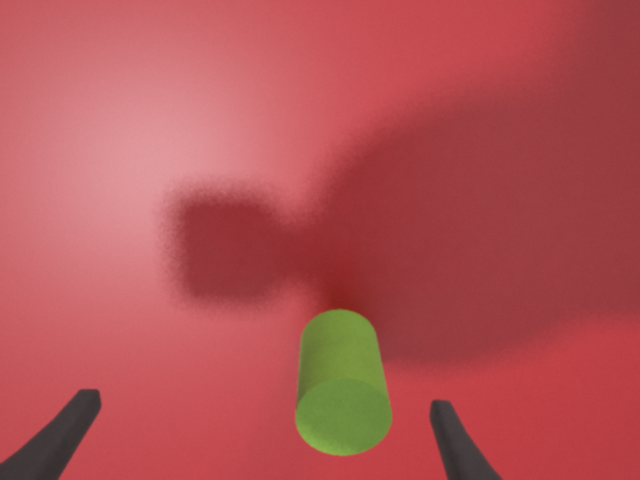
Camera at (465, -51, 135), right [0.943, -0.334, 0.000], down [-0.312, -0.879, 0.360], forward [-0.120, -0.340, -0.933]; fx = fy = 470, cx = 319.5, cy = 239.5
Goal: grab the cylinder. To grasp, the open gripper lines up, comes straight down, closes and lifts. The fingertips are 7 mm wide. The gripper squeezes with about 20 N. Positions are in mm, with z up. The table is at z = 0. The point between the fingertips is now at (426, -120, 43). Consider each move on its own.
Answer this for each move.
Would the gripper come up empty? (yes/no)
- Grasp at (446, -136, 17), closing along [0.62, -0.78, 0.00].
no
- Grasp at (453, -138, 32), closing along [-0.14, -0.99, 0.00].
yes
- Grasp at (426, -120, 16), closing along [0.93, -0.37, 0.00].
yes
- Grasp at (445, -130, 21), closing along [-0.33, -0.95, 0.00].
no
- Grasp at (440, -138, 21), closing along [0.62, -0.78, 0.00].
no
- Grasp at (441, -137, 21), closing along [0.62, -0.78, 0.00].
no
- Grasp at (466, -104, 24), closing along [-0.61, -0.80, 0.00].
yes
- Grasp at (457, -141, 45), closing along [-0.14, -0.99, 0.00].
yes
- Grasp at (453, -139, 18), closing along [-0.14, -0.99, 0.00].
yes
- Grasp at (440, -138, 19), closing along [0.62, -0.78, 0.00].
no
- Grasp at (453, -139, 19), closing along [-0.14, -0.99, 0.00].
yes
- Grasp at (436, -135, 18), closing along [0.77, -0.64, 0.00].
no
